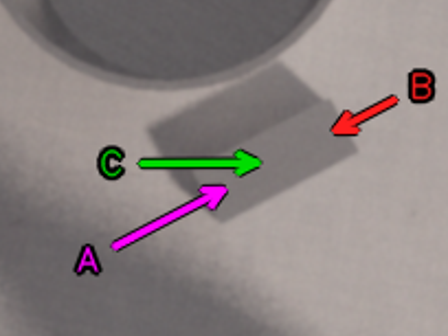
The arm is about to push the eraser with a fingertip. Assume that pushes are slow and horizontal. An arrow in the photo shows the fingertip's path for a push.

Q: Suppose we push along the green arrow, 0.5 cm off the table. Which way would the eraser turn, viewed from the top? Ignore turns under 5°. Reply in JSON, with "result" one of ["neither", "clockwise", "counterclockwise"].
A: {"result": "counterclockwise"}
